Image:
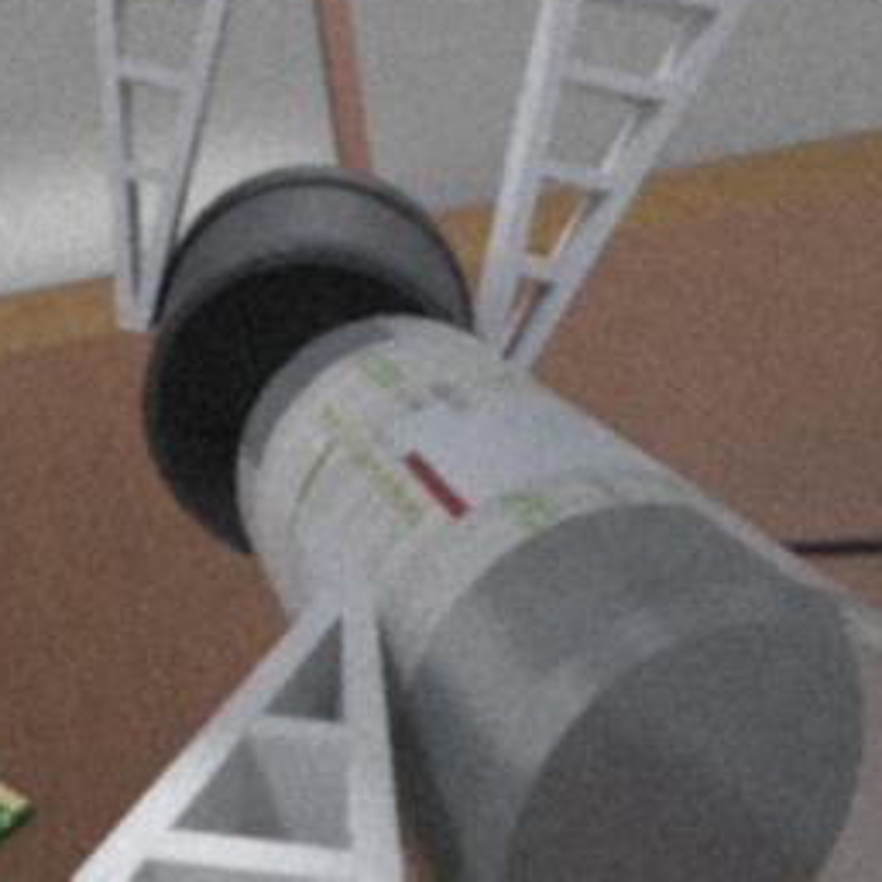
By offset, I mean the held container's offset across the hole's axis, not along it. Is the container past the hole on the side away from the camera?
Yes
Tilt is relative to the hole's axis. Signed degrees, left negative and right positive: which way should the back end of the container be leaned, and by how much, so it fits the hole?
-14.9°
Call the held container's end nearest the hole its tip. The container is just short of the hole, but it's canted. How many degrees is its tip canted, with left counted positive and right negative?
+14.9°
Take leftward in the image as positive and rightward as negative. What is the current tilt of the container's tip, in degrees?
14.9°
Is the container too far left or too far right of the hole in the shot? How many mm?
Right, 10.0 mm
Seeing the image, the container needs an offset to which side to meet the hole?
The left
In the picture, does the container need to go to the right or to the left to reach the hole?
It needs to go to the left.
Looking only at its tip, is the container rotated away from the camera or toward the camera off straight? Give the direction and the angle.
Away from the camera, 8.2°
